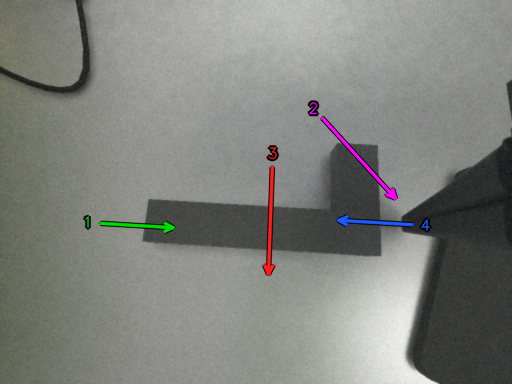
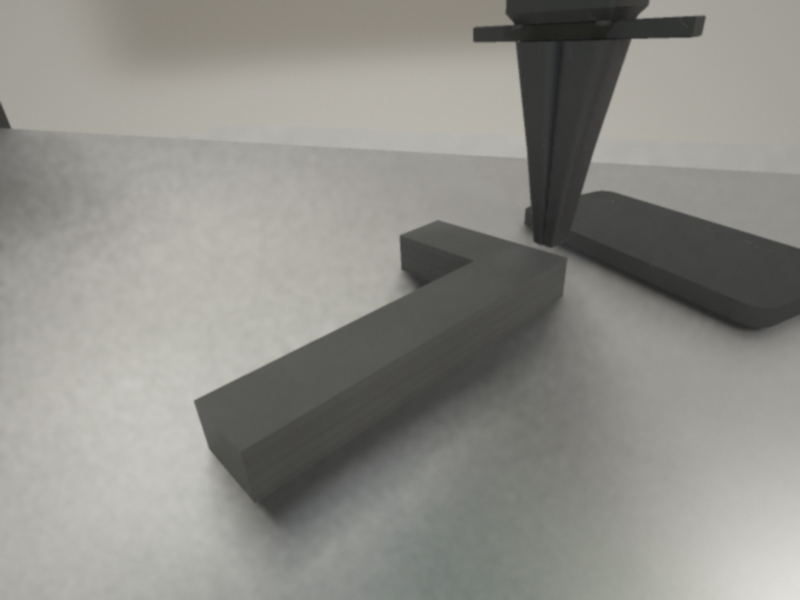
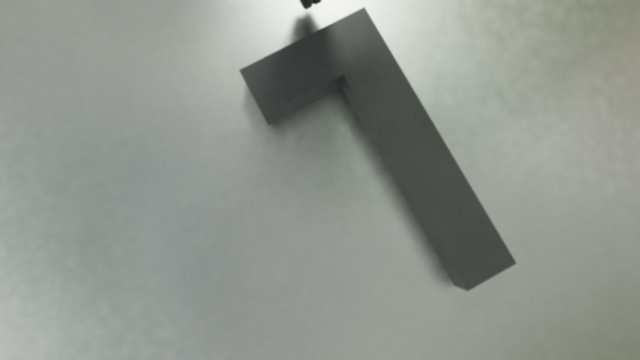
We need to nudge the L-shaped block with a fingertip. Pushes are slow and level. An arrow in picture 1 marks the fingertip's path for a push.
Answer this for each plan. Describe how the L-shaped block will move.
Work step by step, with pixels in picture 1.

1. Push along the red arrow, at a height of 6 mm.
Center of mass: (284, 216)
Path: (272, 167) to (268, 273)
Looking along the push, its line passes 9 mm right of the center of mass.
Pushing on the right turns it counterclockwise.
Answer: It slides, and turns counterclockwise by about 15° (seen from above).
